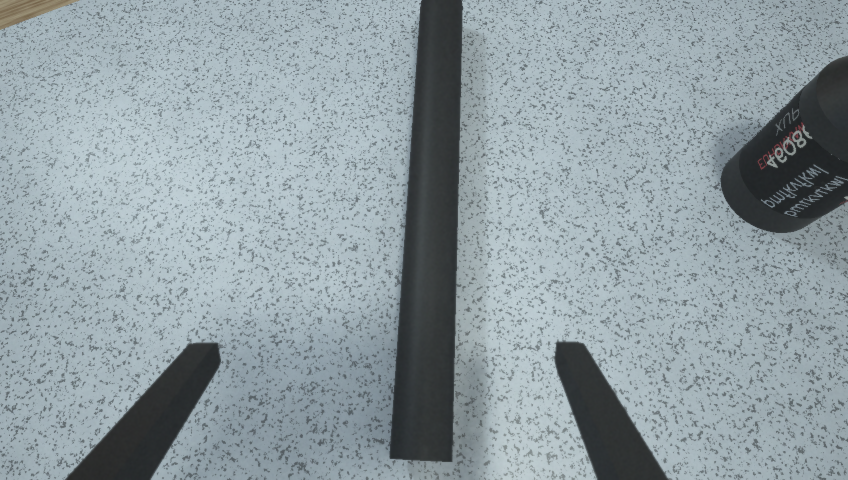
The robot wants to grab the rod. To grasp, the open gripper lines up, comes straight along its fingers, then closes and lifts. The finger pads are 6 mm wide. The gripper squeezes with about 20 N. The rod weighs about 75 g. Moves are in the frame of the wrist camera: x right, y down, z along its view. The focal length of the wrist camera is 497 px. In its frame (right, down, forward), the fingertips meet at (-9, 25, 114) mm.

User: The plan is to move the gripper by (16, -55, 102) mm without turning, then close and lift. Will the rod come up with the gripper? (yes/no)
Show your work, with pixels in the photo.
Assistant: Open fingertips: (351, 172) and (529, 171)
Their height above the table: 16 mm
Way in: clear.
The fingers overlap it by 12 mm from their tips.
Width at the pads: 21 mm
Once gripped, the pads press on it about 15° from head-on.
Weight: about 75 g
Center of mass: (433, 189)
The pads can hold that.
Answer: yes

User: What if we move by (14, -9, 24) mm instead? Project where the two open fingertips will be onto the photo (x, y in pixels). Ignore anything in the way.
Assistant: (303, 298) and (581, 297)

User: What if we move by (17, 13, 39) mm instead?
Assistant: (327, 363) and (577, 363)

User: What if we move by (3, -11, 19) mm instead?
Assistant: (260, 292) and (548, 291)

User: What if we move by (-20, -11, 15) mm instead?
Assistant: (167, 294) and (462, 294)
